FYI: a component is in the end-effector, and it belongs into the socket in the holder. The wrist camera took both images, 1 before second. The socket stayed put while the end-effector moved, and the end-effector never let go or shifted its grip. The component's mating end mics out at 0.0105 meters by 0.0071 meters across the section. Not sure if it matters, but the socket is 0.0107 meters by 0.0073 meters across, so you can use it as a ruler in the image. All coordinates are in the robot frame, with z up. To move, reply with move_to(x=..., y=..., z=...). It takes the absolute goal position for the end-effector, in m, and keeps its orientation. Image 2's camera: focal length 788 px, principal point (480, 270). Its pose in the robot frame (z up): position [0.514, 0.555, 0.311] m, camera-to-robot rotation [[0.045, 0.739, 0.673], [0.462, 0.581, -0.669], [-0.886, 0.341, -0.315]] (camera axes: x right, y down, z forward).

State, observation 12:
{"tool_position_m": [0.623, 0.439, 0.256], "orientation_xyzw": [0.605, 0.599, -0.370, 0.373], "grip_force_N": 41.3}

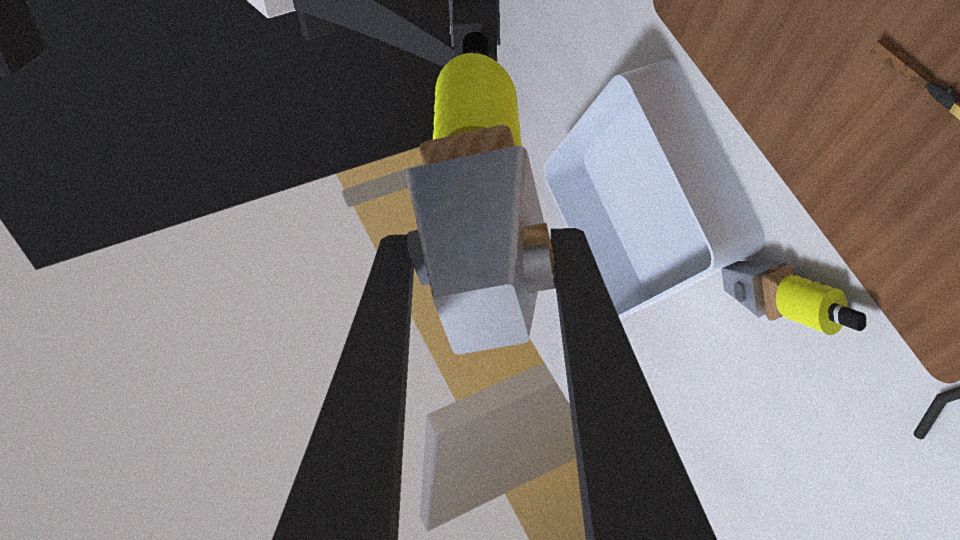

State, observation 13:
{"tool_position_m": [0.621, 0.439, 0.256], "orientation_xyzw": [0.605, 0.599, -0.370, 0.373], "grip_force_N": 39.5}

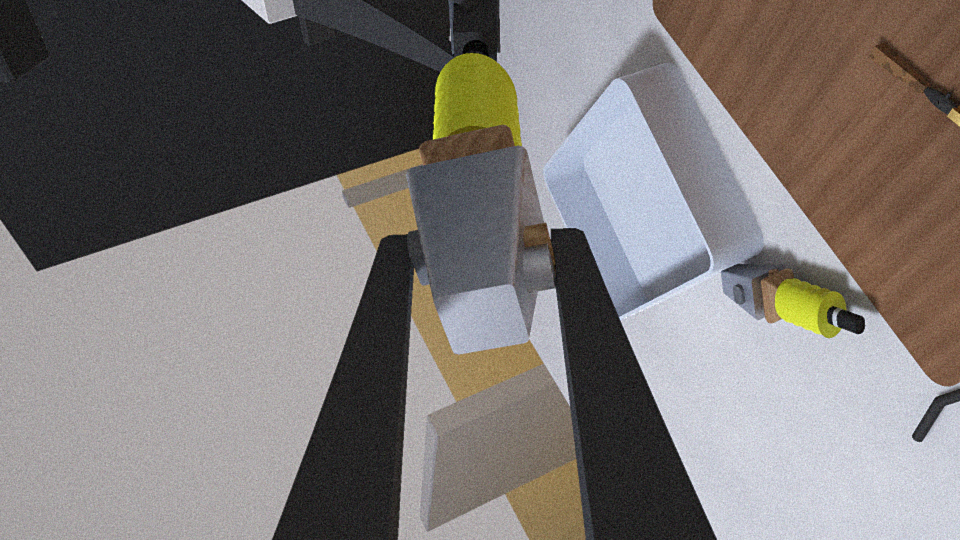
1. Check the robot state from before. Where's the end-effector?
[0.621, 0.439, 0.256]
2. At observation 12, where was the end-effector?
[0.623, 0.439, 0.256]
